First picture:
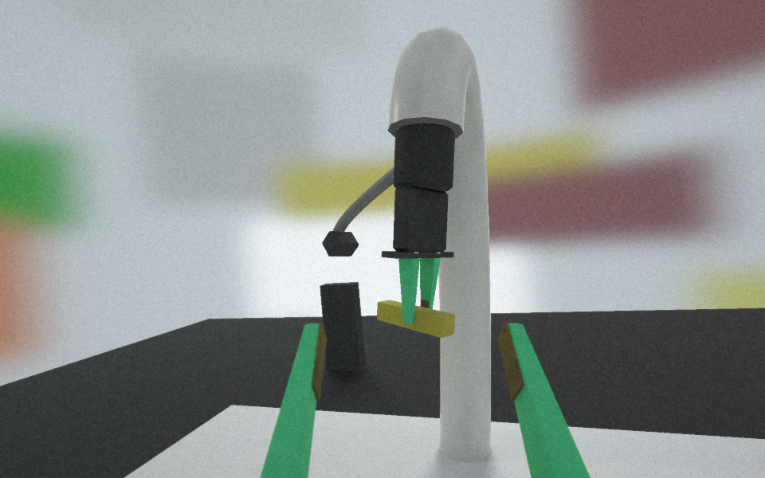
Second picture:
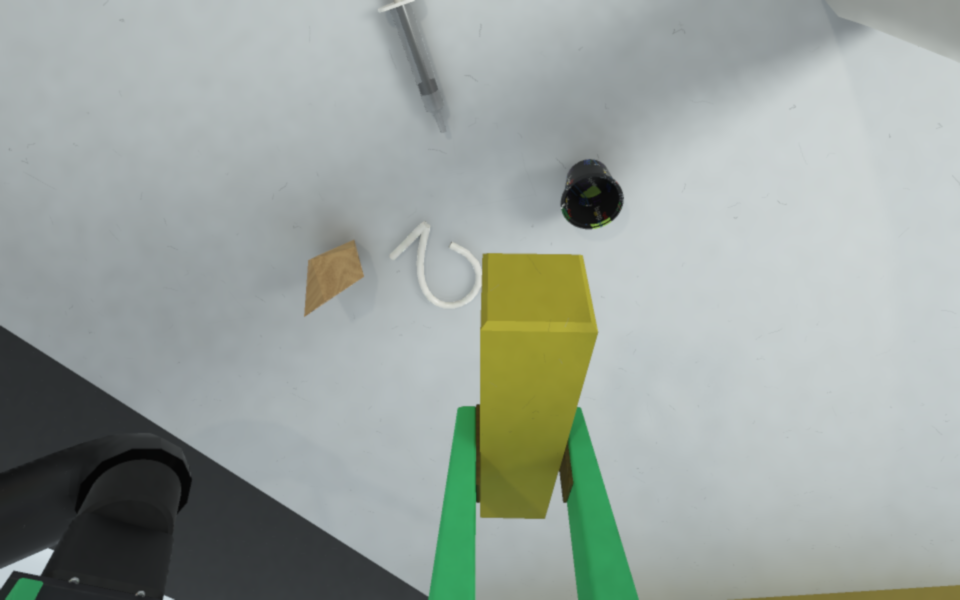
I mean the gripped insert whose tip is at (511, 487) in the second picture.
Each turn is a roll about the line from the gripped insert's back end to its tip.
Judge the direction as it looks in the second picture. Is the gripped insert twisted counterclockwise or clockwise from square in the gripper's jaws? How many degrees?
clockwise, 1.3°
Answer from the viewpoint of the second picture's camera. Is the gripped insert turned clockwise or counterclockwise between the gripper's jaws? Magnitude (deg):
clockwise, 1.3°
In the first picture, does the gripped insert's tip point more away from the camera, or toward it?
toward
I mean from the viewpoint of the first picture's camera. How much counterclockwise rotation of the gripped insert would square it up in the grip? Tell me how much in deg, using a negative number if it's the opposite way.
-1.3
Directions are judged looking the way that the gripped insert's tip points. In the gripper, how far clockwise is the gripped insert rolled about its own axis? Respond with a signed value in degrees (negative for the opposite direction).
1.3
